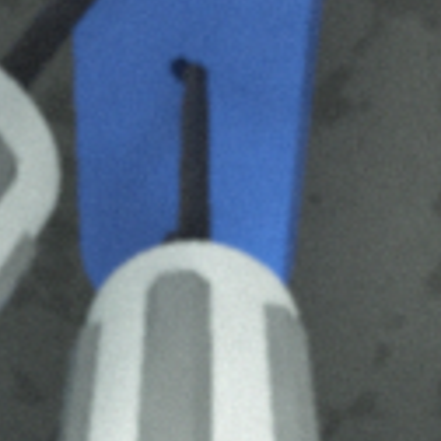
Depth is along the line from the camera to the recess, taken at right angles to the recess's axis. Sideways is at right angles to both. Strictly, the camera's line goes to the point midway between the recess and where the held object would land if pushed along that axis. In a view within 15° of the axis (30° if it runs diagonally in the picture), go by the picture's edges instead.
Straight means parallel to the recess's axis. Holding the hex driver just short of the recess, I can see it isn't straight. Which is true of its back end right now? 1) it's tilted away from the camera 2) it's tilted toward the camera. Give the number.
2
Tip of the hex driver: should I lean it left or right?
Right.
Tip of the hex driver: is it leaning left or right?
Left.
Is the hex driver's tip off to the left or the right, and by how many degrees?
The left, 10°
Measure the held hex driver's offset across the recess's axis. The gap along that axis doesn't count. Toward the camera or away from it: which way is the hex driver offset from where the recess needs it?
Toward
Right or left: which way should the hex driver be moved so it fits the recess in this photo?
left
